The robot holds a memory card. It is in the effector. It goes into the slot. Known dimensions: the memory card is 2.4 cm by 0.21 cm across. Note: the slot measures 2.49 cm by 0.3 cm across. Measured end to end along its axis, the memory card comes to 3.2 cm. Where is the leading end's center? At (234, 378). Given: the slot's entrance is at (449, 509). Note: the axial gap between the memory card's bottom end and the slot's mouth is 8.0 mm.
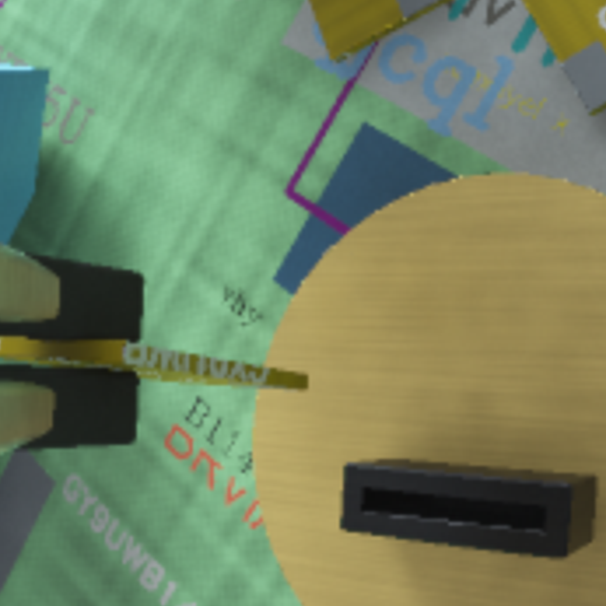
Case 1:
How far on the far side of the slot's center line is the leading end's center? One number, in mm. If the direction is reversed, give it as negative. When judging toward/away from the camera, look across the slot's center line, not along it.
+26.1
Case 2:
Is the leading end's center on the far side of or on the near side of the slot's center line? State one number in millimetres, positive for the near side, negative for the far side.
-26.1
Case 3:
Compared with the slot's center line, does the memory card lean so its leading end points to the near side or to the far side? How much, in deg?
near side, 2.8°
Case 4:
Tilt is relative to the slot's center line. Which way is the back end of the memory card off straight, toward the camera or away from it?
Away from the camera, by 2.8°.
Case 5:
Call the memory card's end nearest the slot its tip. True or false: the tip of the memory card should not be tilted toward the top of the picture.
False
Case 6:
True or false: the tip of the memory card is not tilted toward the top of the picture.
True
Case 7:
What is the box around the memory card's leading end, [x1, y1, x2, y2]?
[167, 367, 309, 391]
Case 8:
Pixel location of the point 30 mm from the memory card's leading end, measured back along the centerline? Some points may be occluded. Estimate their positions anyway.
(60, 351)
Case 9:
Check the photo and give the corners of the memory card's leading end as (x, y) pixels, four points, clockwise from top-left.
(168, 367), (309, 374), (308, 391), (167, 381)
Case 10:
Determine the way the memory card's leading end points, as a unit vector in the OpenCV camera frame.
[0.59, 0.15, 0.79]
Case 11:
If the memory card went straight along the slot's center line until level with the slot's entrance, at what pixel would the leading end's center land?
(267, 380)
